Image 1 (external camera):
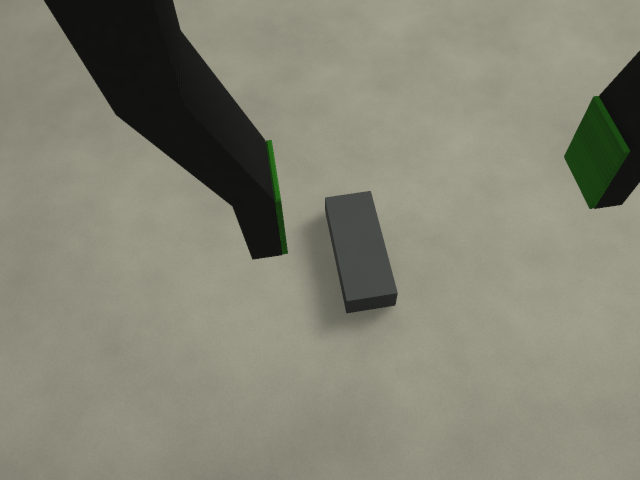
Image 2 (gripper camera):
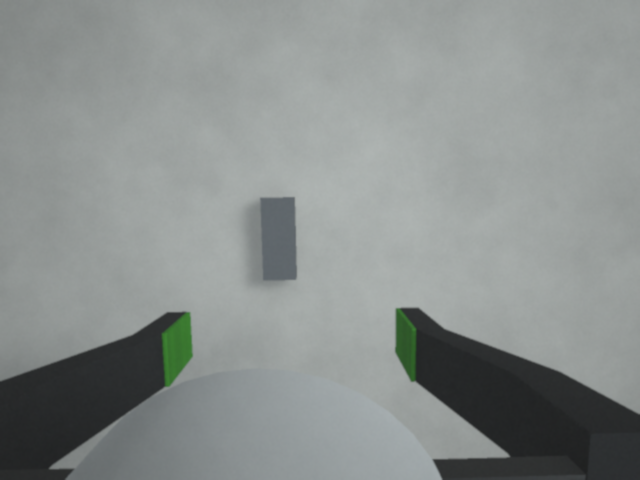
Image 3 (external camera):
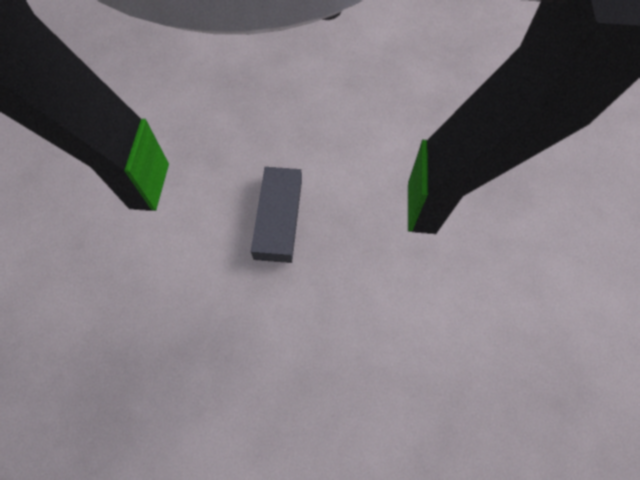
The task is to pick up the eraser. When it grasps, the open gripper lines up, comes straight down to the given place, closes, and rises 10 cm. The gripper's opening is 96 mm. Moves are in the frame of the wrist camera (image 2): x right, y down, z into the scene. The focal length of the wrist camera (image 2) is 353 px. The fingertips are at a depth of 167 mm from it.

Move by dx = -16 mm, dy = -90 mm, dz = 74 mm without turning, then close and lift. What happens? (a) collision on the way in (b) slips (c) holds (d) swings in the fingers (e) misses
e

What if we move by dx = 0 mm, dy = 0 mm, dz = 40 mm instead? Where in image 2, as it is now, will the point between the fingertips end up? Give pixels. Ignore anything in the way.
(299, 314)

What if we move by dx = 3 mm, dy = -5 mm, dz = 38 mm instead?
(303, 306)

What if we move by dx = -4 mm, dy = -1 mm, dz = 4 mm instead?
(286, 328)

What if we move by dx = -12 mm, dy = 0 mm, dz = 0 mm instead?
(268, 332)
